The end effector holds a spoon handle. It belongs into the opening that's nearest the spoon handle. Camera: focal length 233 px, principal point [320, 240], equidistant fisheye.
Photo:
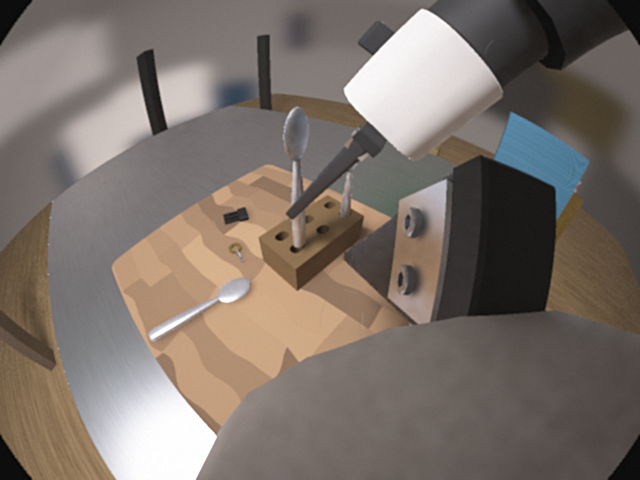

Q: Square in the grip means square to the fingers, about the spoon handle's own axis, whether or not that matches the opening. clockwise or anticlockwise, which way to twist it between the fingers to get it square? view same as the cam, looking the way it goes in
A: anticlockwise

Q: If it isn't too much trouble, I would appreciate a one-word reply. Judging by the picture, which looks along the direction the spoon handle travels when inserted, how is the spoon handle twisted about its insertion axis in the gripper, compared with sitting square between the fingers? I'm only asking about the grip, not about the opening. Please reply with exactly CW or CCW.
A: CW

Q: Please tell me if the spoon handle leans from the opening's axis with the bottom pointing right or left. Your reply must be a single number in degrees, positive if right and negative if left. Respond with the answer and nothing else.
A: 0

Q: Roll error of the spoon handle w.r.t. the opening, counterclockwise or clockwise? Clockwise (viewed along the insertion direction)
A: counterclockwise

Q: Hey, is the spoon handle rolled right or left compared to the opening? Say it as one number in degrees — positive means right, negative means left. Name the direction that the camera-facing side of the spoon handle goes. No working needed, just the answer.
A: 10

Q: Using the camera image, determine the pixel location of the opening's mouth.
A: [297, 247]

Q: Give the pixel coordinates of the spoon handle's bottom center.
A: [299, 245]

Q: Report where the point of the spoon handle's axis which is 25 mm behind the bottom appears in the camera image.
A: [298, 227]

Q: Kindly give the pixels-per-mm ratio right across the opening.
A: 1.0

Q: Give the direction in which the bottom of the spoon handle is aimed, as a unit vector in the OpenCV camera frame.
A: [-0.04, 0.70, 0.72]

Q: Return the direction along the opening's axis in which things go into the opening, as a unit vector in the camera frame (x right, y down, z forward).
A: [-0.04, 0.70, 0.72]

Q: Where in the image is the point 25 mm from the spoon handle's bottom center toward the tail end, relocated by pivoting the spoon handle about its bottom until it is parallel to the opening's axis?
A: [298, 227]
